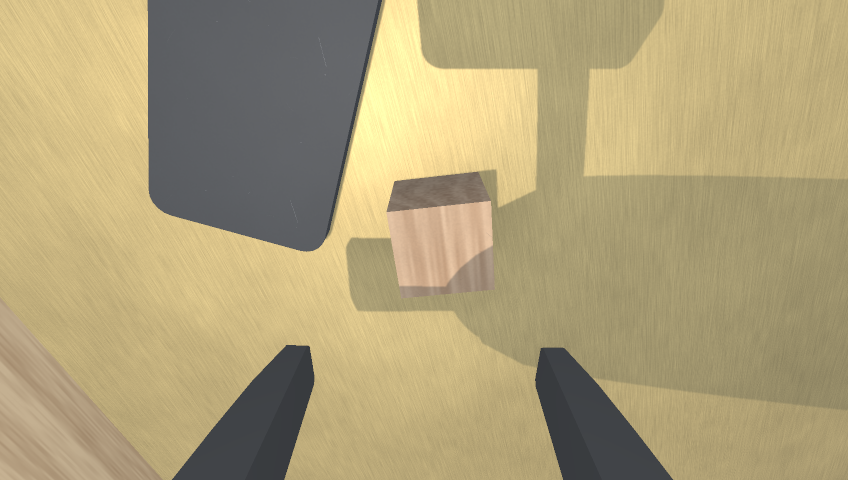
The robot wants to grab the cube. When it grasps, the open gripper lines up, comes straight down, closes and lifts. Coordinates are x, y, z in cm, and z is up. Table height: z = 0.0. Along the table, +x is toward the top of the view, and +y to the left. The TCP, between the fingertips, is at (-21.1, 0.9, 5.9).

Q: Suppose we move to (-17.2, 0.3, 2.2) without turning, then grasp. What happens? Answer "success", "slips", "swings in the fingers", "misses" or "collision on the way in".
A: success

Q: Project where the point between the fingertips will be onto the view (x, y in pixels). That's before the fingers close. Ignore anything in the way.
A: (442, 204)
